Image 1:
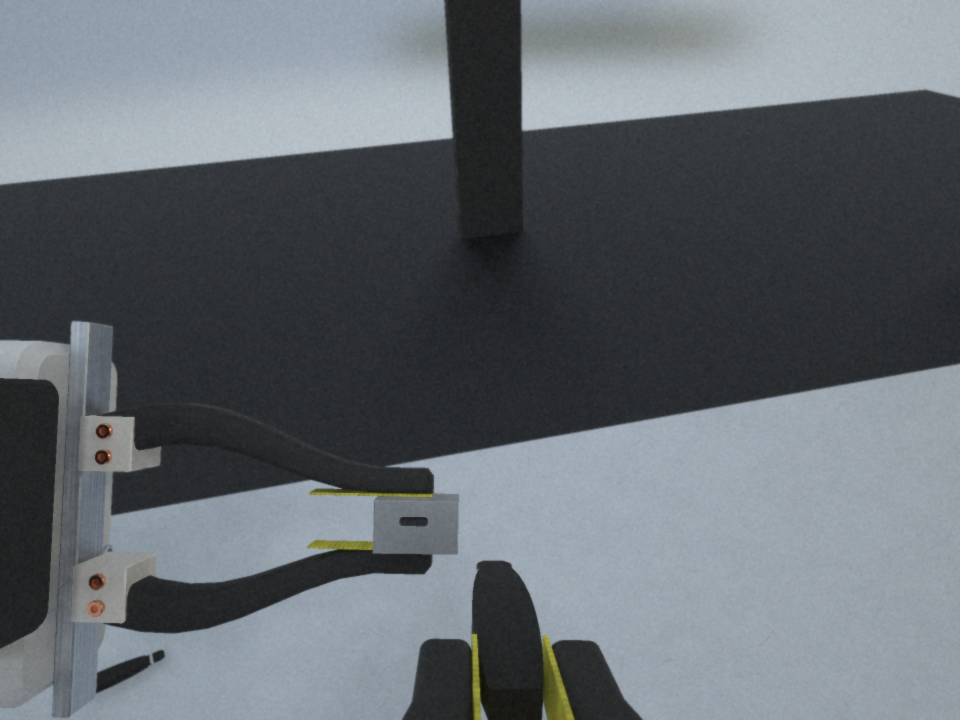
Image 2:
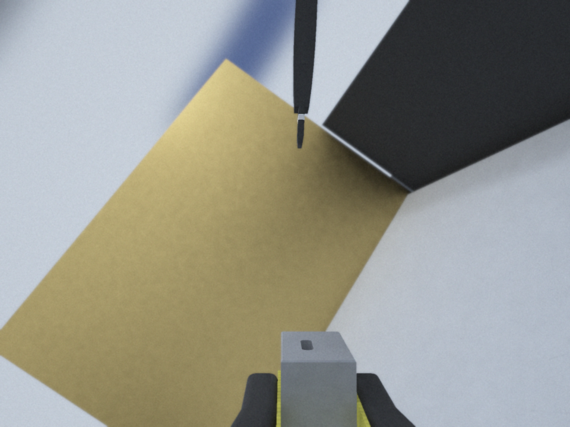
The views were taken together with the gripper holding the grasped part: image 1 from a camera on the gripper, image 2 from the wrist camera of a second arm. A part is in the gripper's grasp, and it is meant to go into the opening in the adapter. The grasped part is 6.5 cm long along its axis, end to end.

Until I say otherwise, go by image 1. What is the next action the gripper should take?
Tilt the part's tail end 3 degrees toward the top of the picture, pivoting on its leading end. Shift the part 21.7 mm to the left. Then push it straight in.
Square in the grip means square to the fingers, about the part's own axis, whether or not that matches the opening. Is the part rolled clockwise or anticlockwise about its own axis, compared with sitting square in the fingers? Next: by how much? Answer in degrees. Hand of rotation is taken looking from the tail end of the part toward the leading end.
0 degrees
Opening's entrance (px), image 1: [413, 521]
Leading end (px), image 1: [493, 563]
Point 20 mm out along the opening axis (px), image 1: [408, 535]
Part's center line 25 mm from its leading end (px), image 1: [499, 601]
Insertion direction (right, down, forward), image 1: [-0.02, 0.06, 1.00]
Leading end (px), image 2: [299, 146]
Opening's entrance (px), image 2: [306, 344]
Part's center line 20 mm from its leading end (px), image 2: [302, 81]
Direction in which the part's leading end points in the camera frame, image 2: [-0.04, 1.00, -0.05]
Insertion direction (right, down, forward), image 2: [0.00, 1.00, -0.05]
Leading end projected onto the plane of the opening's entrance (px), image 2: [300, 324]
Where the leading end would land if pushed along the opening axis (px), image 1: [485, 520]
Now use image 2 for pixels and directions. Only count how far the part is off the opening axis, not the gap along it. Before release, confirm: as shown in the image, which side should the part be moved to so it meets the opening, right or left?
Right
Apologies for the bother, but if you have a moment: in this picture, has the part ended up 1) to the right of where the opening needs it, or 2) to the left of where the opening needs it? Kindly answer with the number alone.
2
